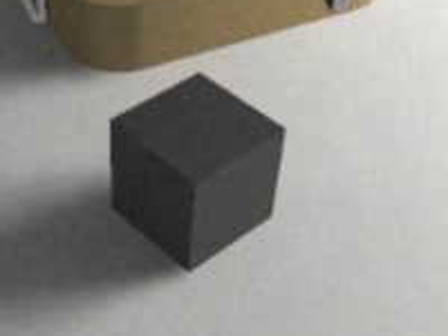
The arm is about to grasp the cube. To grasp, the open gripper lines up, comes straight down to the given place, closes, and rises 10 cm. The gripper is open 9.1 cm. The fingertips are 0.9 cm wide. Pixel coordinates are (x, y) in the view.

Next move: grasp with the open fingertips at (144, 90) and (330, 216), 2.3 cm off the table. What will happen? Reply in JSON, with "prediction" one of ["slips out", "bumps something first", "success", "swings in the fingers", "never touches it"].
{"prediction": "success"}
